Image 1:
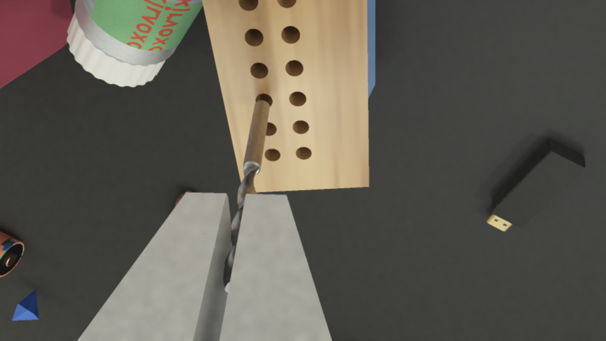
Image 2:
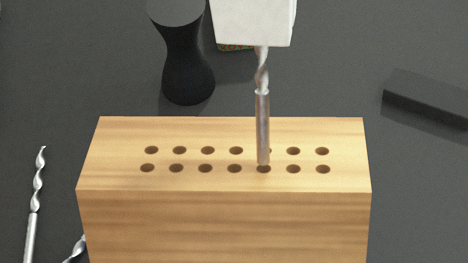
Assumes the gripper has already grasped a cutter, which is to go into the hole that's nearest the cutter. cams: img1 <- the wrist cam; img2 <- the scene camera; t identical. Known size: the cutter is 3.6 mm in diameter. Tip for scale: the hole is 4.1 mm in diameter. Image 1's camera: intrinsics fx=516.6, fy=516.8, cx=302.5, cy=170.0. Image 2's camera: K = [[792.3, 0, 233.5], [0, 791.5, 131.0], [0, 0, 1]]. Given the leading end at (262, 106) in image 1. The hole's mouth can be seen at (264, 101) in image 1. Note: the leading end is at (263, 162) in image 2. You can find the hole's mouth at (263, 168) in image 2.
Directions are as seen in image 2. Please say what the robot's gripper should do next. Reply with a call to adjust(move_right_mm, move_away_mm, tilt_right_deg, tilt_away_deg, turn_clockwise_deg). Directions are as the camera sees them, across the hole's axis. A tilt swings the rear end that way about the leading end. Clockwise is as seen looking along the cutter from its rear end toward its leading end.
adjust(0.1, 0.2, 0, 0, 0)
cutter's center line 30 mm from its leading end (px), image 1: (247, 191)
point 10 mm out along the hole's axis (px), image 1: (260, 124)
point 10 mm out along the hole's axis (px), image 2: (263, 139)
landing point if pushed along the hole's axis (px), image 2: (263, 169)
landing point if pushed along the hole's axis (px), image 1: (263, 100)
